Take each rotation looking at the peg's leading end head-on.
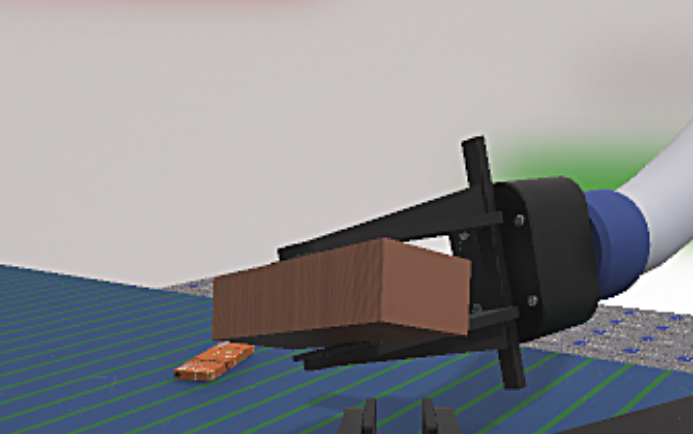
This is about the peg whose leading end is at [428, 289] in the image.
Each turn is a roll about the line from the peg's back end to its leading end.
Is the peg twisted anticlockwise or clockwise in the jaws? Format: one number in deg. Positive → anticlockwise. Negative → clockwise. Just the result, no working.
-17
